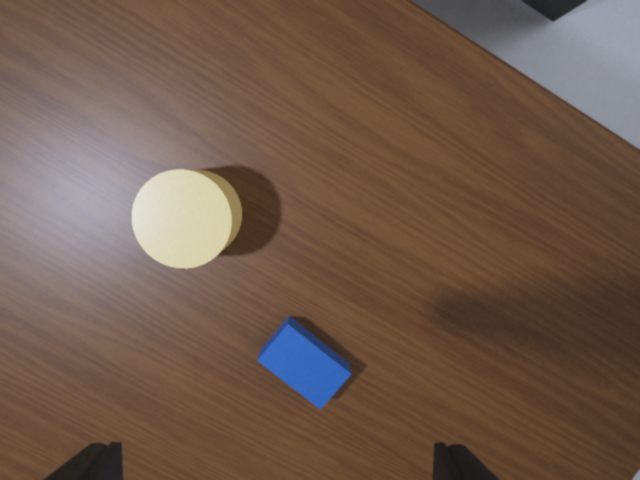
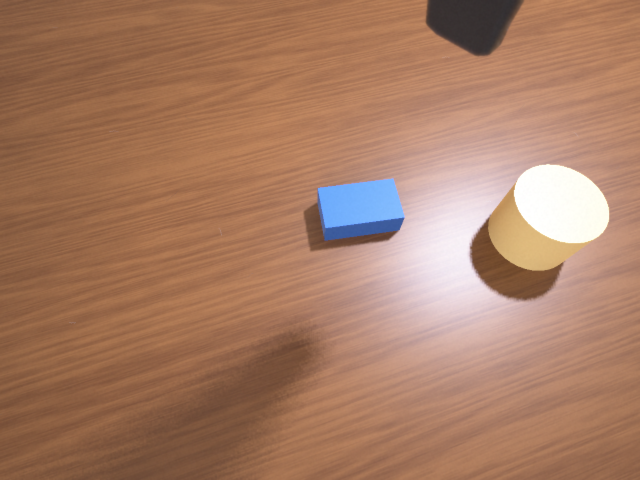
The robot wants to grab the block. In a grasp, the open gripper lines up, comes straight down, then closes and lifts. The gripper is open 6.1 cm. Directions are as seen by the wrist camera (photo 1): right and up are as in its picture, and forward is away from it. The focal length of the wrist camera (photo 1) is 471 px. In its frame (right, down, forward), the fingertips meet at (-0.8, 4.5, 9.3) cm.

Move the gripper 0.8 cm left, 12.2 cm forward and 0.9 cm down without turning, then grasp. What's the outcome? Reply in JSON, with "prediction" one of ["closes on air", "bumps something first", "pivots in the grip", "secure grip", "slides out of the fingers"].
{"prediction": "secure grip"}
